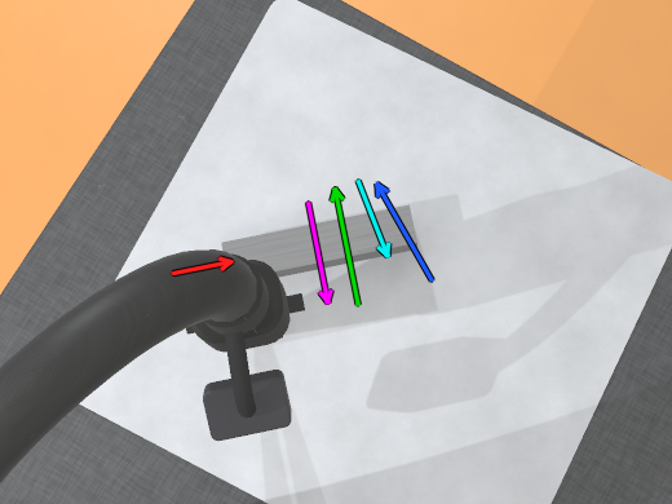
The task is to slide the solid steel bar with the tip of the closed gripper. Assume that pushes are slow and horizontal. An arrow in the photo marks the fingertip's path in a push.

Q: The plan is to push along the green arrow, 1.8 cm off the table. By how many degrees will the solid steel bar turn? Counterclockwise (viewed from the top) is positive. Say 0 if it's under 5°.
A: 47

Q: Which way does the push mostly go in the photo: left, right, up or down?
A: up

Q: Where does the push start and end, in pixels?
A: From (358, 304) to (335, 189)
